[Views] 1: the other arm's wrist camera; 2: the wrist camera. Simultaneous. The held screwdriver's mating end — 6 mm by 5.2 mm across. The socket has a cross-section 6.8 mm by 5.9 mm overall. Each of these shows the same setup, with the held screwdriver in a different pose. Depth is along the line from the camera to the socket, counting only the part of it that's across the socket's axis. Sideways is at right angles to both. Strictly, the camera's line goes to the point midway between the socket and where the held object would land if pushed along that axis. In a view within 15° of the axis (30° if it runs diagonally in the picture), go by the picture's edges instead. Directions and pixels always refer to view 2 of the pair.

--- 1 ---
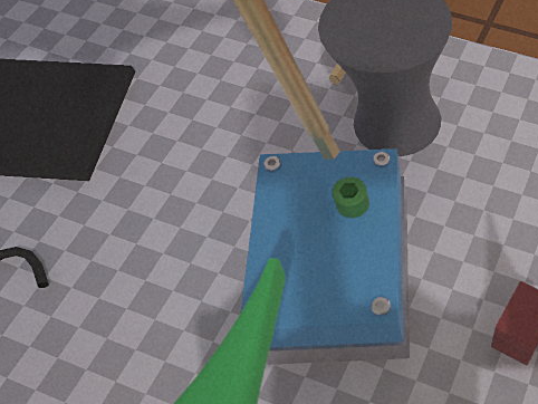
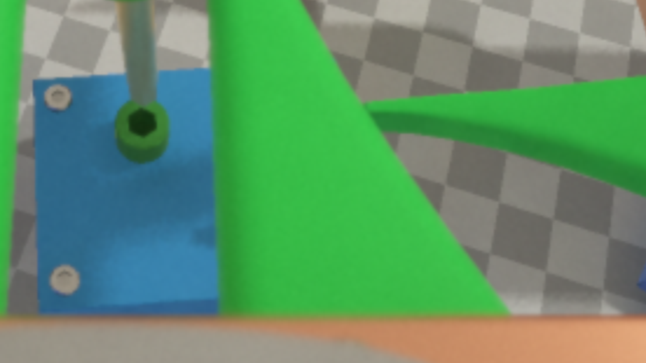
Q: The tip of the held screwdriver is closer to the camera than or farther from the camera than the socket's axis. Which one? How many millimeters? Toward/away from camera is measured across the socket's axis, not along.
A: closer, 2.1 mm
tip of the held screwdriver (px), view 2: (143, 92)
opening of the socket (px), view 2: (142, 122)
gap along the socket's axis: 19.9 mm

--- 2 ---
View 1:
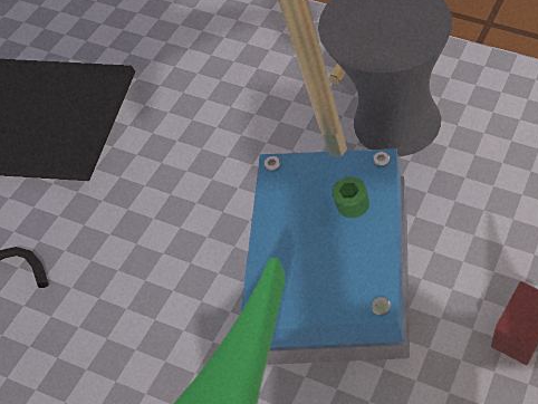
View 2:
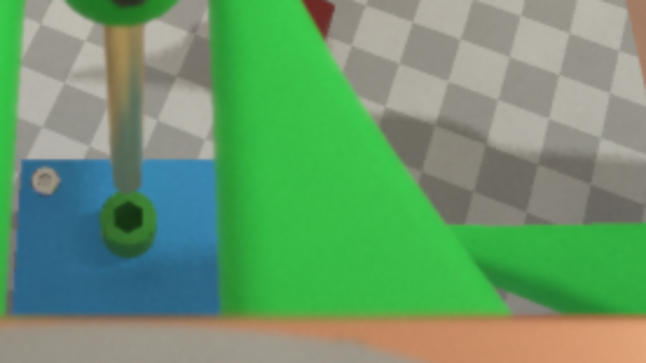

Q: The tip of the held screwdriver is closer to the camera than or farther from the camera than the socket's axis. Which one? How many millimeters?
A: 0.0 mm
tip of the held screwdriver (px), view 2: (127, 180)
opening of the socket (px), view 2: (128, 217)
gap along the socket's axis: 21.1 mm

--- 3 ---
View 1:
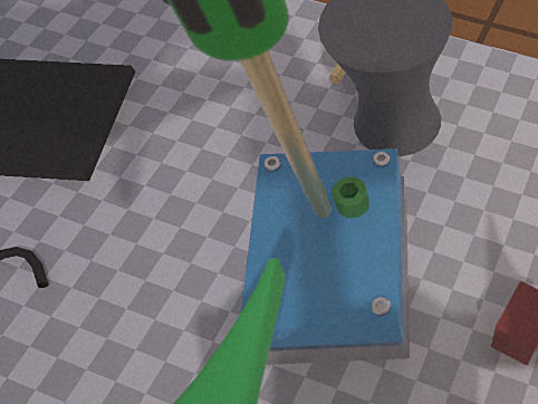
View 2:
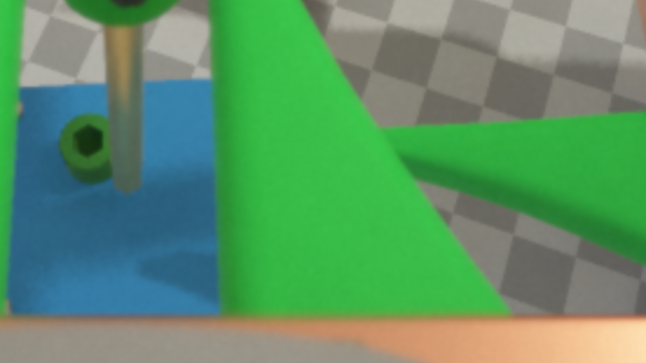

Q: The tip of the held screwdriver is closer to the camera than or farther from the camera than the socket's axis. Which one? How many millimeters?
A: closer, 10.3 mm
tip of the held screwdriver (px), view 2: (127, 180)
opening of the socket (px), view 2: (88, 140)
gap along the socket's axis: 0.4 mm
